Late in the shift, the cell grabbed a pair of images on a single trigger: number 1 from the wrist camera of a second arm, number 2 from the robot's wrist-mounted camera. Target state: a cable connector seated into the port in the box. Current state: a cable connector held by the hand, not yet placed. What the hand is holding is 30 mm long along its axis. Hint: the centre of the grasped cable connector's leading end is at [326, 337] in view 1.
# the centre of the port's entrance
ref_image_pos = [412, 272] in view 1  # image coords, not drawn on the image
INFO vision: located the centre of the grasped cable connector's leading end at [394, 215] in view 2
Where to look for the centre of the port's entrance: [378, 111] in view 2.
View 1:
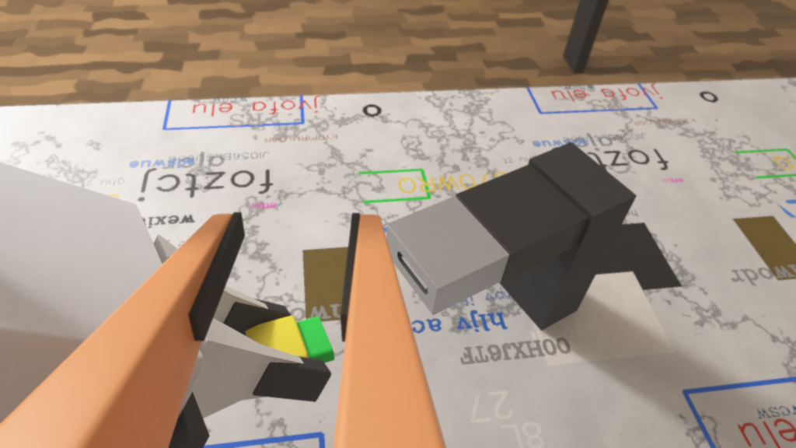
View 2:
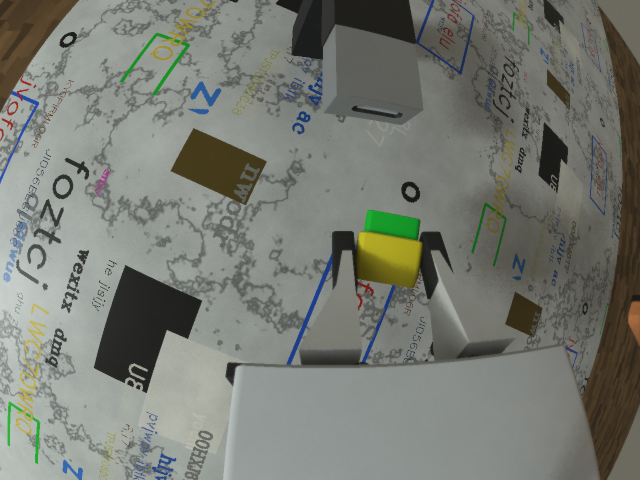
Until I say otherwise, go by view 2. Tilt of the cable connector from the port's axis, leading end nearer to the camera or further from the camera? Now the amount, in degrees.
Further, 5°
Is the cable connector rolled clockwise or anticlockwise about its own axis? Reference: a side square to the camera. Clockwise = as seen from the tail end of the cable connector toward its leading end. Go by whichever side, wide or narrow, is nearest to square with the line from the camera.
Clockwise
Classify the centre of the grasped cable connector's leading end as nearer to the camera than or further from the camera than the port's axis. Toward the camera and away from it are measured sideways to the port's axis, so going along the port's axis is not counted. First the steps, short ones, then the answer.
View 2: leading end at [394, 215], port at [378, 111]
View 1: leading end at [326, 337], port at [412, 272]
Let g be the gap along the axis, d the offset away from view 2's camera, and s the offset to the right in view 2
s ≈ 5.3 mm
In view 2 it looks 45.0 mm out along the axis: 0.9 g + 0.43 d - 0.01 s = 45.0
In view 1 it looks 9.3 mm across the axis (down is positive): 0.86 d + 0.51 s = 9.3
Solving: g = 46.4 mm, d = 7.7 mm
So: Further
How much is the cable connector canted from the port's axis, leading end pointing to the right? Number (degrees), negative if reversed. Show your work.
Leading end at [394, 215]
30 mm back along its center line: [383, 283]
If it were straight, that would be at [394, 283]
The difference has a component of 10.7 px to the left
At about 2.29 px/mm, that's 10.7 / 2.29 = 4.7 mm
Its tail end leans asin(4.7 / 30) = 9° that way, so its leading end points to the right
So: 9
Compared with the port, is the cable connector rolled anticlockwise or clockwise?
Anticlockwise
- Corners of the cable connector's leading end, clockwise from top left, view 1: [318, 313], [333, 351], [335, 362], [319, 324]
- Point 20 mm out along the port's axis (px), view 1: [372, 290]
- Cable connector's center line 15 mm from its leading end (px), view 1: [290, 347]
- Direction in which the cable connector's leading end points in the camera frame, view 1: [0.93, -0.22, 0.29]
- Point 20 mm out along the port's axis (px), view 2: [380, 153]
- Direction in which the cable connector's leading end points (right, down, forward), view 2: [0.17, -0.98, 0.09]
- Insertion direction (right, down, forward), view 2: [0.00, -1.00, 0.03]
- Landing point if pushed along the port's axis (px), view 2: [389, 118]
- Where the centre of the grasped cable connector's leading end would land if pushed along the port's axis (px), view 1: [421, 292]
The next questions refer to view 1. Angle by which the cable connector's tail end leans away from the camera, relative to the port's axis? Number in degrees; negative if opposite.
5
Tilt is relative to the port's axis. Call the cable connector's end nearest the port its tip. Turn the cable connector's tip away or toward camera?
away
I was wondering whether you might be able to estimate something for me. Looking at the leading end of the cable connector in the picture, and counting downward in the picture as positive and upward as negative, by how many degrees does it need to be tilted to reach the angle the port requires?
-9°
